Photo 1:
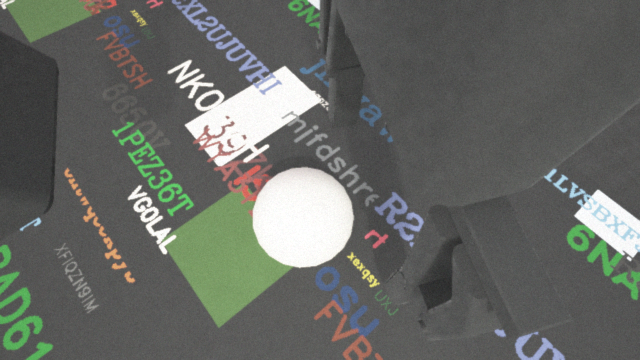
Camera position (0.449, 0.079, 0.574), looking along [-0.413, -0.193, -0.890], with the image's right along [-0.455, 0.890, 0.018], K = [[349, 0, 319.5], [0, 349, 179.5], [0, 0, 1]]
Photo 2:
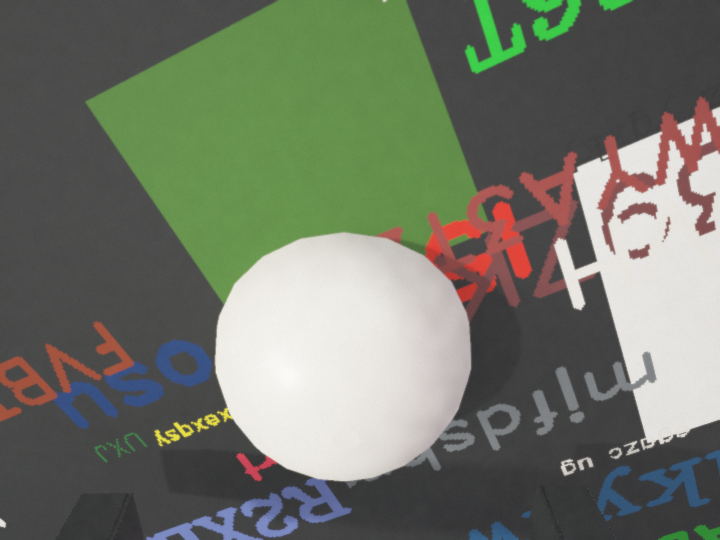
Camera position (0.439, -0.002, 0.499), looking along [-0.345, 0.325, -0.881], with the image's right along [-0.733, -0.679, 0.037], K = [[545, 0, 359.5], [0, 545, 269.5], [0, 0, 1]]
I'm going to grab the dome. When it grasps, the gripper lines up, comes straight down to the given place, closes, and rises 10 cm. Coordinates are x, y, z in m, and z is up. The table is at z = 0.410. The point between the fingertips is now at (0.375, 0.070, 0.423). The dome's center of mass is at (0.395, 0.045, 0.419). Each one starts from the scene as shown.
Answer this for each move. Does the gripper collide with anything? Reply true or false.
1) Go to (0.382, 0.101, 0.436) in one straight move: false
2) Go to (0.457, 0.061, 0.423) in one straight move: true
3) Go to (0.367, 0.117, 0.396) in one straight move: true
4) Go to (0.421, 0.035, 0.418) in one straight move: false
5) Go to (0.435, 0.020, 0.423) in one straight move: false
